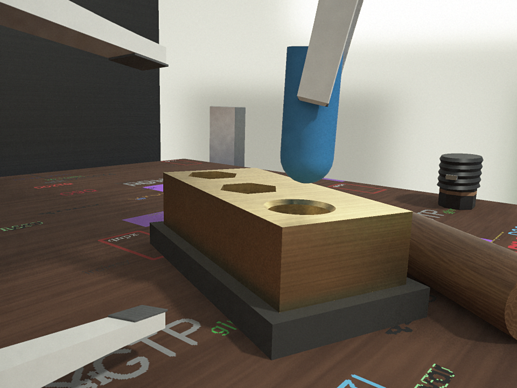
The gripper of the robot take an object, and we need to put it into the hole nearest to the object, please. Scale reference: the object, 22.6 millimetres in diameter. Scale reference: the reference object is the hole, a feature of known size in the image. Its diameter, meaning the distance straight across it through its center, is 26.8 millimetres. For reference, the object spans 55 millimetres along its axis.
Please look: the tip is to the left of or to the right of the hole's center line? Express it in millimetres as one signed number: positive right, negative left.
1.9

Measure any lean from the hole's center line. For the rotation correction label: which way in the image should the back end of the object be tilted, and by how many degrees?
Left, 1.7°

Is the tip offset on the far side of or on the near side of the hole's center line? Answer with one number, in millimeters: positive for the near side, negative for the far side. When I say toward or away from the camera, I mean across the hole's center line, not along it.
-3.7

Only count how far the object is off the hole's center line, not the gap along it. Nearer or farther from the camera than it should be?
farther
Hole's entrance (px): (299, 206)
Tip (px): (304, 182)
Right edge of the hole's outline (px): (331, 207)
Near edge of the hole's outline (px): (298, 213)
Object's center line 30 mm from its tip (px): (310, 111)
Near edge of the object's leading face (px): (304, 183)
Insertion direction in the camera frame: [-0.03, 0.98, 0.19]
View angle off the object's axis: 78.2°
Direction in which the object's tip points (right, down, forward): [-0.05, 0.97, 0.24]
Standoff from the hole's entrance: 9.8 mm
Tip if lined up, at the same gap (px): (300, 183)
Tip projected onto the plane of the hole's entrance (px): (303, 204)
